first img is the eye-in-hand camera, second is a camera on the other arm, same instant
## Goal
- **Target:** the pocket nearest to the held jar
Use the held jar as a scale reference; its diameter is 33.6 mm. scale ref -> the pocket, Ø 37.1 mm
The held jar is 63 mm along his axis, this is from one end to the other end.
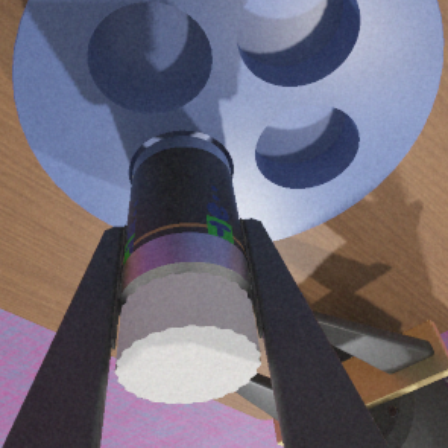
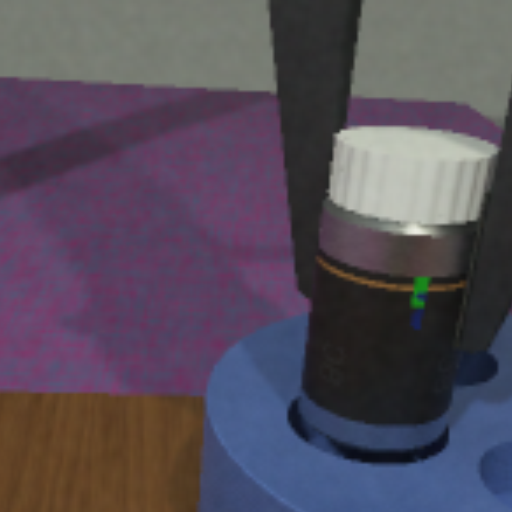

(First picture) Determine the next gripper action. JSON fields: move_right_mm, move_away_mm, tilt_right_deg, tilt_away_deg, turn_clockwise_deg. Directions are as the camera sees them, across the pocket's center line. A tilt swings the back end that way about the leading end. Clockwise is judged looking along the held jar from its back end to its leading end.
{"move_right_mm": 0.0, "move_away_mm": 1.3, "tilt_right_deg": 0, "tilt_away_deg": 0, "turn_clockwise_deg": 0}
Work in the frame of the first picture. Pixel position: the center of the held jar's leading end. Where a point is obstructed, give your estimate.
(181, 171)
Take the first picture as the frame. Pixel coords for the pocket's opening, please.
(181, 173)
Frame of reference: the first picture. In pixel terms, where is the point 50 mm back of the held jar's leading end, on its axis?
(186, 308)
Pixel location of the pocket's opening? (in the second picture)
(367, 421)
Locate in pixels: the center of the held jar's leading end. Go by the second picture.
(370, 419)
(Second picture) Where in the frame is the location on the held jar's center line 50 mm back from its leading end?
(405, 207)
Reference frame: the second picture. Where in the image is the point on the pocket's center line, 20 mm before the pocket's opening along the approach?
(380, 342)
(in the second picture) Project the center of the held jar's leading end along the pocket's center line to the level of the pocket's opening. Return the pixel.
(370, 419)
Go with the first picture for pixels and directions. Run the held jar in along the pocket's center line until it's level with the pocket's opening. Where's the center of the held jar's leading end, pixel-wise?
(181, 170)
